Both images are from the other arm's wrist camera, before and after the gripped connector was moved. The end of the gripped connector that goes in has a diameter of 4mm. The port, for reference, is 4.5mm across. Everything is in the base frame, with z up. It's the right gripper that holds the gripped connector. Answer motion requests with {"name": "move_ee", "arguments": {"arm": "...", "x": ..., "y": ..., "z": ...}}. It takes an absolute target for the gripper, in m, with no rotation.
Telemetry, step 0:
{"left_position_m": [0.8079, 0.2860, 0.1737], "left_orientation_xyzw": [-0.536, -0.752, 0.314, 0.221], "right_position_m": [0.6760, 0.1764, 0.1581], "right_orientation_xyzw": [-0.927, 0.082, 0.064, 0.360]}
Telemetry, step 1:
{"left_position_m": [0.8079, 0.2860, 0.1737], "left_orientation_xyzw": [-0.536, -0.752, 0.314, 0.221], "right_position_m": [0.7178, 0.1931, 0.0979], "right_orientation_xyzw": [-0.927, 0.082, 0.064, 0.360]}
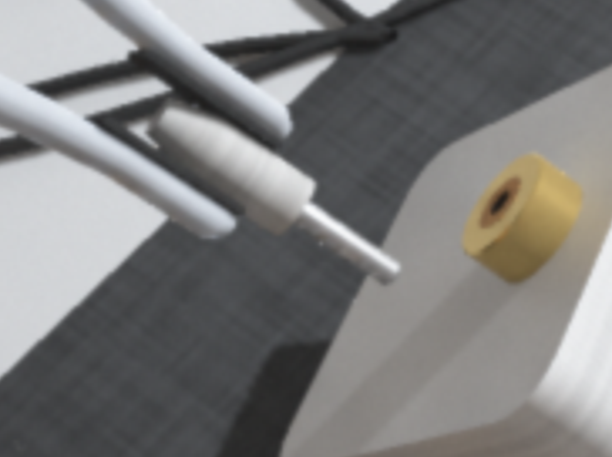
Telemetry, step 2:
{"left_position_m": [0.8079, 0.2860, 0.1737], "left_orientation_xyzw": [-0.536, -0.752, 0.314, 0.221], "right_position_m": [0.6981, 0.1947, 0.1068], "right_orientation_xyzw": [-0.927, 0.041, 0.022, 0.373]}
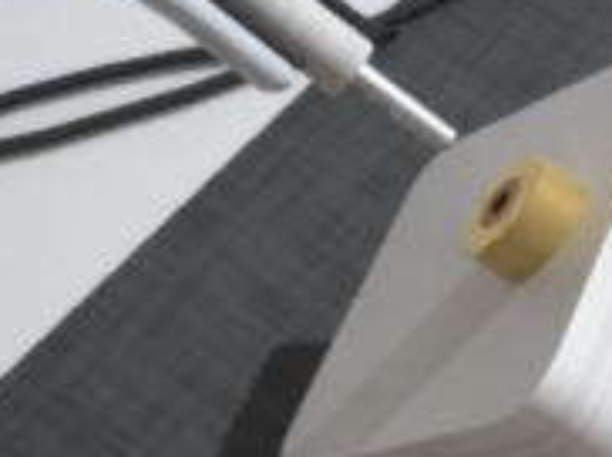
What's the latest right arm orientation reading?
[-0.927, 0.041, 0.022, 0.373]

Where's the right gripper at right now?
[0.6981, 0.1947, 0.1068]

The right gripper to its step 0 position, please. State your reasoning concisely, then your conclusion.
Now at [0.6981, 0.1947, 0.1068]
Move by [-0.0221, -0.0183, 0.0513]
x: 0.6981 - 0.0221 = 0.6760
y: 0.1947 - 0.0183 = 0.1764
z: 0.1068 + 0.0513 = 0.1581
Final answer: {"name": "move_ee", "arguments": {"arm": "right", "x": 0.6760, "y": 0.1764, "z": 0.1581}}
